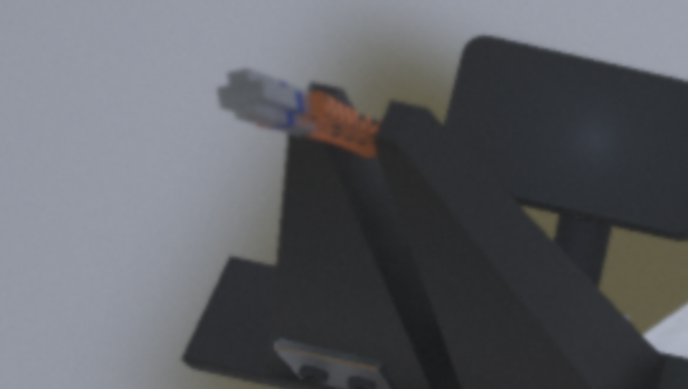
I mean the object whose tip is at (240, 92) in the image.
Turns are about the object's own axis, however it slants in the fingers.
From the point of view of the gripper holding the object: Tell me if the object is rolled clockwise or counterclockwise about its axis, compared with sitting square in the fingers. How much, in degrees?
Clockwise, 24°
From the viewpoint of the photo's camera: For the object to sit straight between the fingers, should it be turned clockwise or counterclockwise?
Clockwise
